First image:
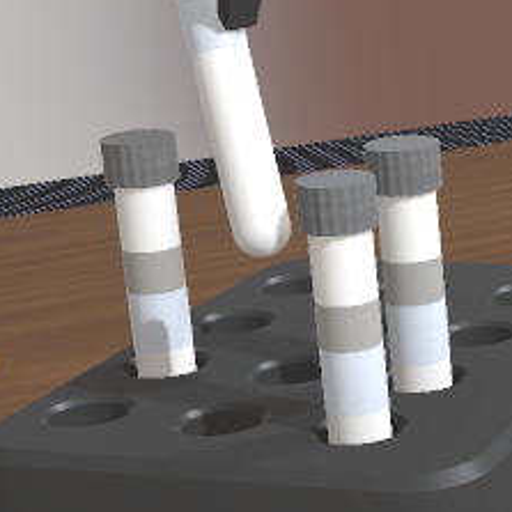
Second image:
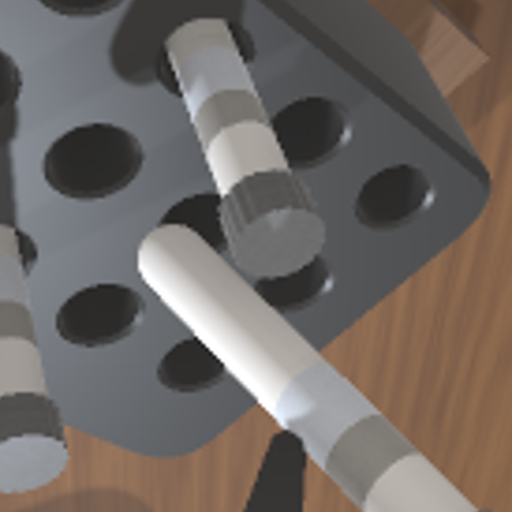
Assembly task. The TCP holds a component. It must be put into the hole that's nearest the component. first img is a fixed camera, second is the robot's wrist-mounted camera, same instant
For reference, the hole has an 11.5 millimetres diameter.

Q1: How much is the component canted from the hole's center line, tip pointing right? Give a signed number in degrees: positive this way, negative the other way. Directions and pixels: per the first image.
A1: 7
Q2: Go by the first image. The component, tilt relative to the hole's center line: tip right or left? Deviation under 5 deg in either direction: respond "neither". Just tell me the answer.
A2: Right
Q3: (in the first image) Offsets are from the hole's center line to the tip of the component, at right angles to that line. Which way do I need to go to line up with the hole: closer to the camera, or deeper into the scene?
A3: Closer to the camera.
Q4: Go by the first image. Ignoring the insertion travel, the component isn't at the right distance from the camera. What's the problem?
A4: It's too far from the camera.
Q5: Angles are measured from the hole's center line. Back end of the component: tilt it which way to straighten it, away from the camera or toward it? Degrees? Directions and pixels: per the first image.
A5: Toward the camera, 20°
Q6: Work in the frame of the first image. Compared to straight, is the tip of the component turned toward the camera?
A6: Yes
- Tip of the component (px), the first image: (268, 255)
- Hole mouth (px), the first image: (292, 370)
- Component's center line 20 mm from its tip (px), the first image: (236, 123)
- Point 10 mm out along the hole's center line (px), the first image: (285, 305)
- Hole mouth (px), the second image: (93, 162)
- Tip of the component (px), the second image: (154, 240)
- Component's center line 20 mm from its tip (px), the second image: (249, 336)
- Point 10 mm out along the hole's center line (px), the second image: (107, 212)
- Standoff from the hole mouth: 16.6 mm
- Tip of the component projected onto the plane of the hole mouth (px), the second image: (128, 155)
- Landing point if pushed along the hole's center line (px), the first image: (279, 362)
